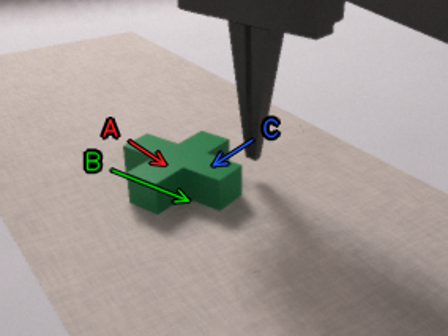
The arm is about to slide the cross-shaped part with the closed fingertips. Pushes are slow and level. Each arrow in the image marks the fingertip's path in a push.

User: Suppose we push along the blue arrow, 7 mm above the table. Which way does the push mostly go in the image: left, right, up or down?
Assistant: left

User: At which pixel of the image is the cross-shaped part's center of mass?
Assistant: (181, 169)

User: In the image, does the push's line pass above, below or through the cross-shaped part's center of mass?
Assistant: Below it

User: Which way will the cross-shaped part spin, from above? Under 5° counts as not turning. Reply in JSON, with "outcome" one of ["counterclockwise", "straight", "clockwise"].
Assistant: {"outcome": "clockwise"}
